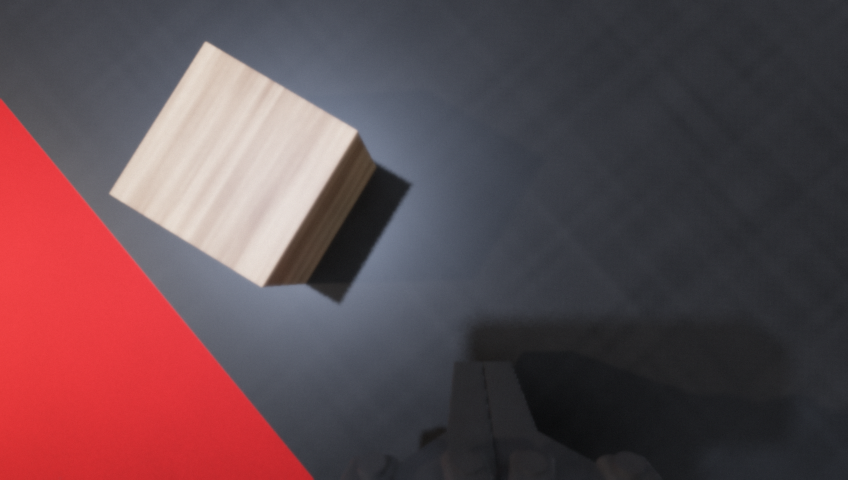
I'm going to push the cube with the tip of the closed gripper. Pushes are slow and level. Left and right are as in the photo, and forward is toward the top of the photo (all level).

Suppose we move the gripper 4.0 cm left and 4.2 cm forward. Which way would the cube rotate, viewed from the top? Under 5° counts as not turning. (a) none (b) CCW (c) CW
a
